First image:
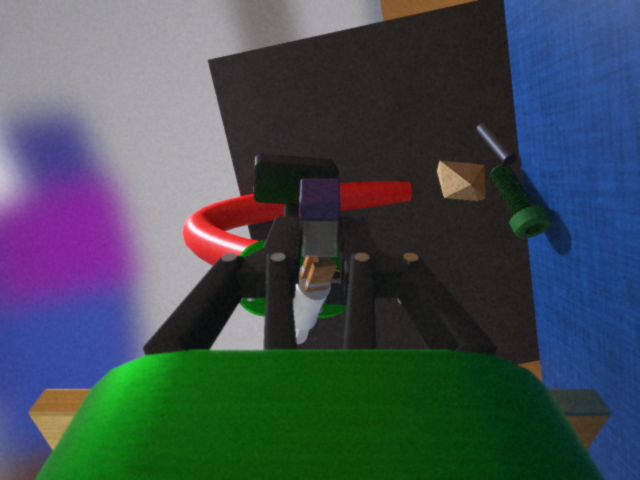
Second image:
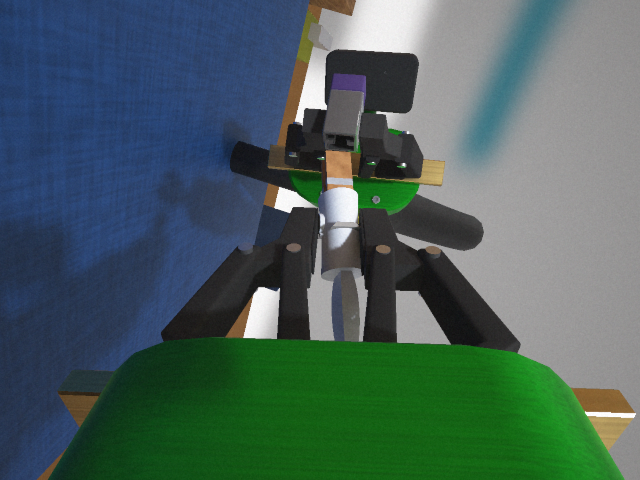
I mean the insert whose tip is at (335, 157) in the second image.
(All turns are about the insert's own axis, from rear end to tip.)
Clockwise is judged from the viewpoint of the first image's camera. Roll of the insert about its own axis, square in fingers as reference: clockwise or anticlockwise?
anticlockwise
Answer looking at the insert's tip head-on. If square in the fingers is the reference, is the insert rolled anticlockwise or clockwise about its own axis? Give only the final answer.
anticlockwise
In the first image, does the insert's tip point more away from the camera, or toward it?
toward
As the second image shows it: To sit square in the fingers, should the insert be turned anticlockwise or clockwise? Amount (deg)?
anticlockwise, 13°
